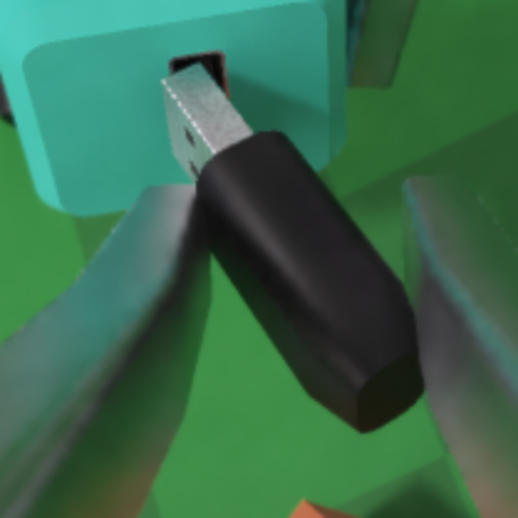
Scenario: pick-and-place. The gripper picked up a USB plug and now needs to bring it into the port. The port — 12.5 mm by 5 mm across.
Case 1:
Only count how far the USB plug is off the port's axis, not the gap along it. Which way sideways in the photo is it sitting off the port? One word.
left

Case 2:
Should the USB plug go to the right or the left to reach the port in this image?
The right

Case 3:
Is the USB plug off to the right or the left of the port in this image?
The left

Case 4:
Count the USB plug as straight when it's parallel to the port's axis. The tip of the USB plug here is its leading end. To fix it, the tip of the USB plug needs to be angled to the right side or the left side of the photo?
It needs to be angled to the right side.
